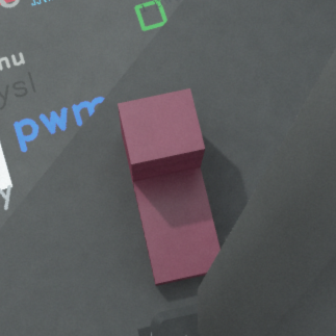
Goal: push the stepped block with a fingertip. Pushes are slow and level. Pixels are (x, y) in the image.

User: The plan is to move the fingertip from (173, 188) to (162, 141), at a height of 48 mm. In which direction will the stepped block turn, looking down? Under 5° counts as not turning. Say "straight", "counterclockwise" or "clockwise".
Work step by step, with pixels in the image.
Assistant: In the image, it goes mostly up.
The center of mass is at (165, 166). Projected to the push's height, it's at (166, 155).
The push's line passes through the center of mass.
Pushing up, through the center of mass, slides it with almost no turn.
Answer: straight
